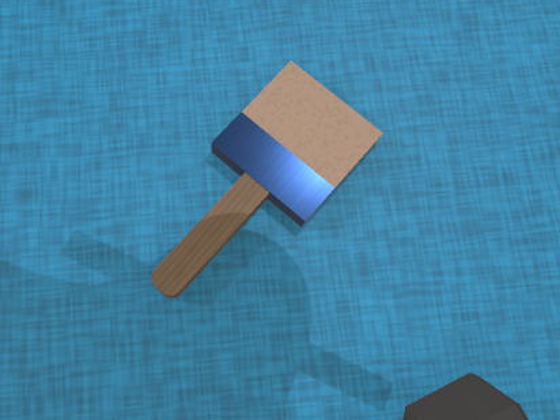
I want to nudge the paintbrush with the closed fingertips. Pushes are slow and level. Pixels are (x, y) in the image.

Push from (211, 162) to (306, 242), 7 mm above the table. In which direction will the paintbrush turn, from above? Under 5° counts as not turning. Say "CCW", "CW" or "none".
CCW
